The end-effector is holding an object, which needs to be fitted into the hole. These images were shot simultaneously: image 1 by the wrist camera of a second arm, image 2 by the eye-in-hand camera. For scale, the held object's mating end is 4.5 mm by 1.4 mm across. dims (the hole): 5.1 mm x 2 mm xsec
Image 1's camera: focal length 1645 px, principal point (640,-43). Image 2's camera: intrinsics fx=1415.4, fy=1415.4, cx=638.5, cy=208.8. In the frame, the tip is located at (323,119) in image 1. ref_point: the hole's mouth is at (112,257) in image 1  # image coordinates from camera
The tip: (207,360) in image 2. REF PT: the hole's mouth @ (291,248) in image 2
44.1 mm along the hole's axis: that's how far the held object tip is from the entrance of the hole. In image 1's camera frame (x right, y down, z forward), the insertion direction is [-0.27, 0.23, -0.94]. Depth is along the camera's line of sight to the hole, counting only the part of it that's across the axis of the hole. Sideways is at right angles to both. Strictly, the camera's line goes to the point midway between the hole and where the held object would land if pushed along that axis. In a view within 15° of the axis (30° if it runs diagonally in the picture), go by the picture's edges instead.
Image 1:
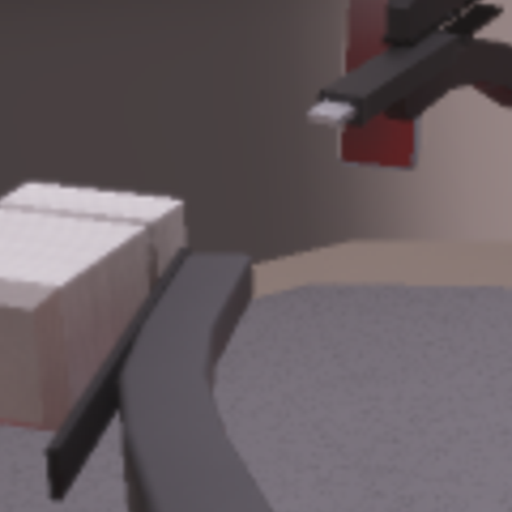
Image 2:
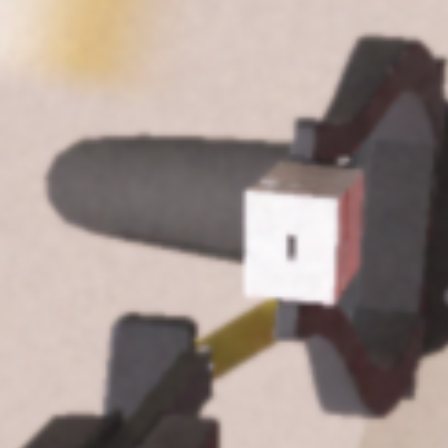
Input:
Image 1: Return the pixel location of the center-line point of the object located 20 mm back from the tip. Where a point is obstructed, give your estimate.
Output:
(388,76)

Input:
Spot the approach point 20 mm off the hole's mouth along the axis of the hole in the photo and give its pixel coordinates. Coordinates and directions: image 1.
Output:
(207,191)

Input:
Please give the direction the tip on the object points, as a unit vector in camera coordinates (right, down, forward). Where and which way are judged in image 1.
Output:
[-0.29, 0.22, -0.93]

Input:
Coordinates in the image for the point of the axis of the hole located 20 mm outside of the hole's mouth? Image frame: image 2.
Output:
(261,284)

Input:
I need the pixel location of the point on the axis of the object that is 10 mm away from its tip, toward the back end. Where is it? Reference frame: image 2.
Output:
(186,388)

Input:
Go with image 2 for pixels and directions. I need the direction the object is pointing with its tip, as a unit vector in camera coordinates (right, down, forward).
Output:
[0.00, -0.29, 0.96]

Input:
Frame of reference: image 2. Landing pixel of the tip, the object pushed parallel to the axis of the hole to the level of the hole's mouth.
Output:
(282,267)

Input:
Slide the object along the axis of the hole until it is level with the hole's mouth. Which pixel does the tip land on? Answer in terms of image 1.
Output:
(141,249)

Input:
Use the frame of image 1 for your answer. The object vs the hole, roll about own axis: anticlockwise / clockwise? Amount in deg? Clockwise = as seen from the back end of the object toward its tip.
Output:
Hard to tell from this view: somewhere between 4 degrees clockwise and 27 degrees anticlockwise. A closer look or another angle would help.

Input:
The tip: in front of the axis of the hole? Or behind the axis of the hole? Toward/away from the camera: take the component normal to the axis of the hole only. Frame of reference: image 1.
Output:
In front

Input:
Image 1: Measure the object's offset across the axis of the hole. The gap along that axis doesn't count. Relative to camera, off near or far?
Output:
Near

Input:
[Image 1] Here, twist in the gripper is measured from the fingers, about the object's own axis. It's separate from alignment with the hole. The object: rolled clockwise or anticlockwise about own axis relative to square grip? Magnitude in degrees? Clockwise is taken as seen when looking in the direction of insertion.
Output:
Hard to tell from this view: somewhere between 22 degrees clockwise and 9 degrees anticlockwise. A closer look or another angle would help.
